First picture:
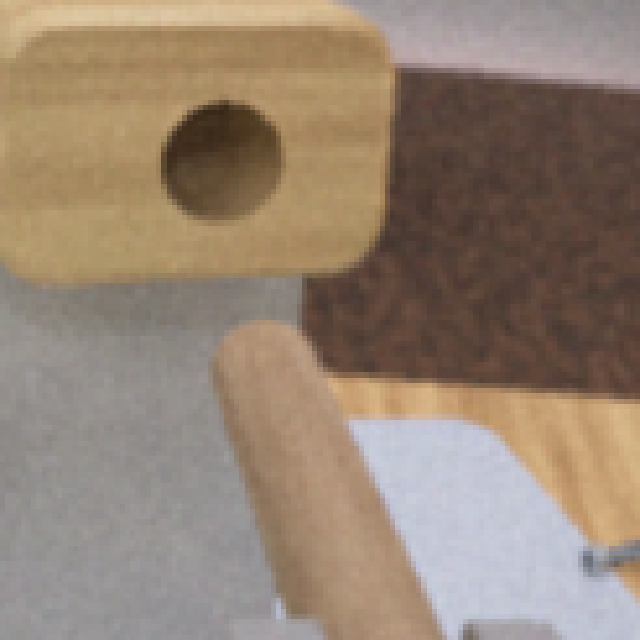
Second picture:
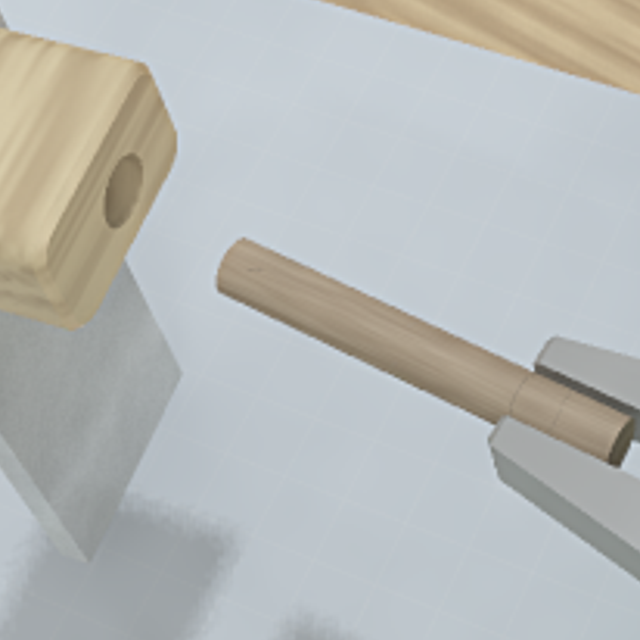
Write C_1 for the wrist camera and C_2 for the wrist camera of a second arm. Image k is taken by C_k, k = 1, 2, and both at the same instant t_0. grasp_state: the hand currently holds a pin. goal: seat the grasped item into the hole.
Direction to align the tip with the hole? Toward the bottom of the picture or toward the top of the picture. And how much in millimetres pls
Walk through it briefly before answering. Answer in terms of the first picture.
Tip at (263, 371), hole at (222, 162)
Gap along the axis ≈ 15.6 mm
Pushed straight in, it lands at (213, 314)
Its miss has a component of 151.6 px toward the bottom of the picture
Scale that way ≈ 9.92 px/mm
Offset = 151.6 / 9.92 = 15.3 mm
Answer: 15.3 mm up
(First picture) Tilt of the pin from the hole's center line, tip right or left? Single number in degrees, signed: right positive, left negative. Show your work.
Tip at (263, 371)
30 mm back along its center line: (321, 517)
If it were straight, that would be at (386, 514)
The difference has a component of 62.9 px left
At about 12.43 px/mm, that's 62.9 / 12.43 = 5.1 mm
Its rear end leans asin(5.1 / 30) = 10° that way, so its tip points right
Answer: 10
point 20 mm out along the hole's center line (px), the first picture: (291, 221)
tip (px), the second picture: (233, 265)
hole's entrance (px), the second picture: (123, 190)
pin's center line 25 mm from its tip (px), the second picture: (364, 327)
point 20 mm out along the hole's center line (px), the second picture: (237, 221)
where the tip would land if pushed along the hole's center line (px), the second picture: (147, 242)
